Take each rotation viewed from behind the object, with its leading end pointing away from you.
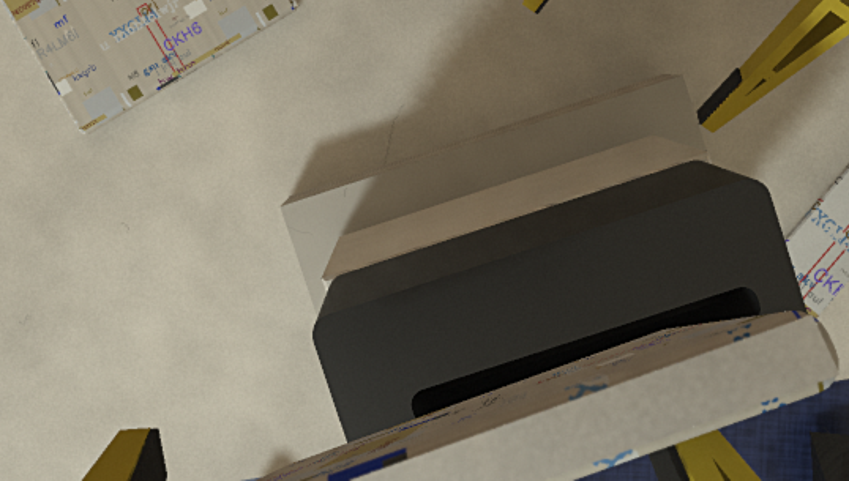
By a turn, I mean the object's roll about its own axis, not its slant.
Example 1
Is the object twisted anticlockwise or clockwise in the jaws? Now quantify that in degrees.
Anticlockwise, 15°
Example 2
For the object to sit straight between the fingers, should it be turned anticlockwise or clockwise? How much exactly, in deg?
Clockwise, 15°
